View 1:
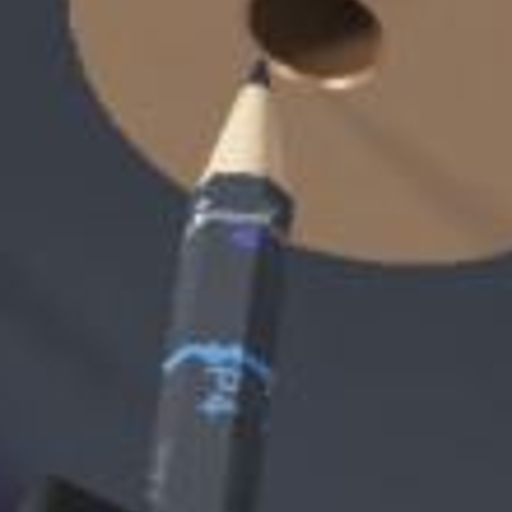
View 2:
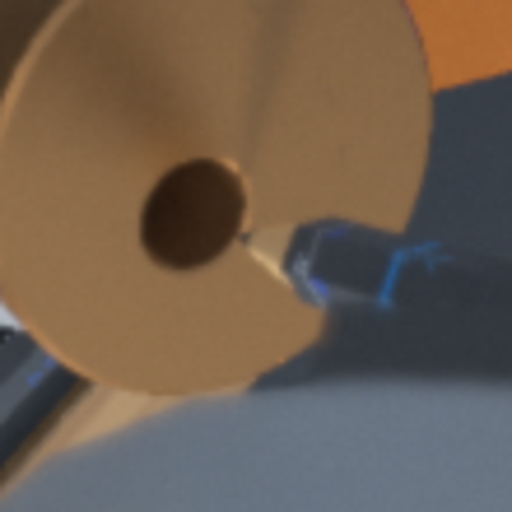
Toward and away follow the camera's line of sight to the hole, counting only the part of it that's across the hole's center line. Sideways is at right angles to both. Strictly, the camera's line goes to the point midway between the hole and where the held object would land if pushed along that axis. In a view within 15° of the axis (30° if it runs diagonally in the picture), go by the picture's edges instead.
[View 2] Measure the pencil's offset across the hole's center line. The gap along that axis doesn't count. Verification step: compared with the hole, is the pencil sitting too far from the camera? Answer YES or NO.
YES

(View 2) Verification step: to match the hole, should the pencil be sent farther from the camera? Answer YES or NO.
NO

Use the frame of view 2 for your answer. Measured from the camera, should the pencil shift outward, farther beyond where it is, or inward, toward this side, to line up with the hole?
Inward

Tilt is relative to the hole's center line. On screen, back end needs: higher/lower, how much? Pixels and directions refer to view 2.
Lower, 11.1°

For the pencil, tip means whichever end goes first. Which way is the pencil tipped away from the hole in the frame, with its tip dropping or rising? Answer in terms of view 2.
dropping

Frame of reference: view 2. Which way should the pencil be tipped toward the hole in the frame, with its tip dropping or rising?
rising
